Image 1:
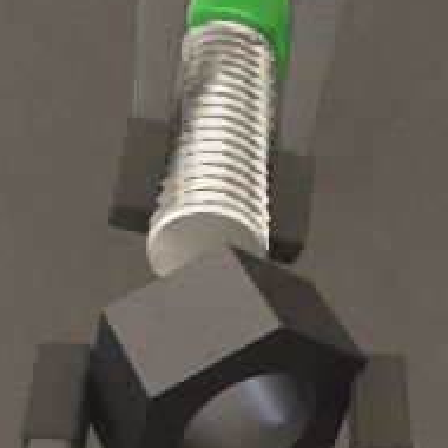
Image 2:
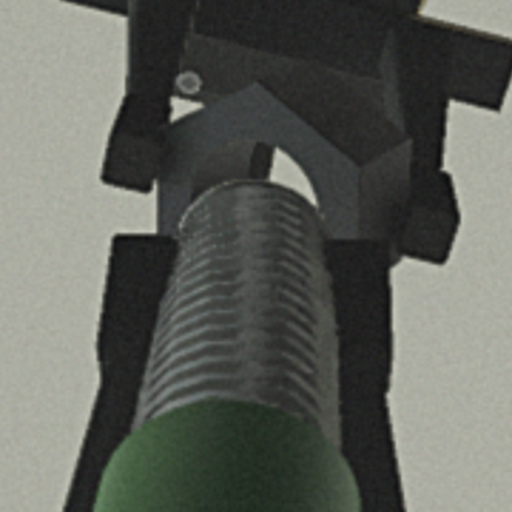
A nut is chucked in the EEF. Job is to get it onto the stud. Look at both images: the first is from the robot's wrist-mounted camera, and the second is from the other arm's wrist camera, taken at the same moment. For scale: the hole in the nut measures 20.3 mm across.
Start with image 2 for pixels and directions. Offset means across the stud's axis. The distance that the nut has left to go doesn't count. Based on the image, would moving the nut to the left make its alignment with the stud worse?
Yes
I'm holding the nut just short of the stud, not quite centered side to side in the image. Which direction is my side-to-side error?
Leftward.
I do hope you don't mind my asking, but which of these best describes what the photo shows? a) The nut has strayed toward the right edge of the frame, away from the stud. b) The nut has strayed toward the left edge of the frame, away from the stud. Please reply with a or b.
b
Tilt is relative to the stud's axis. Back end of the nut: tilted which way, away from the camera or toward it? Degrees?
Away from the camera, 3°
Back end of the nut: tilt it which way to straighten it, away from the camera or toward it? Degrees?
Toward the camera, 3°
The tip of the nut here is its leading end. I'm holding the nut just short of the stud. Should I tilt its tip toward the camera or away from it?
Away from the camera.
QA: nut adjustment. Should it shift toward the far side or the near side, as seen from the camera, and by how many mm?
Near side, 5.6 mm
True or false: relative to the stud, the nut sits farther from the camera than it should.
True
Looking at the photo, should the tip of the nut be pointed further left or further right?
It should be pointed further right.
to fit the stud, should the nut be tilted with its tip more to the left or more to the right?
right
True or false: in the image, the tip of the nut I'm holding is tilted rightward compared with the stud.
False
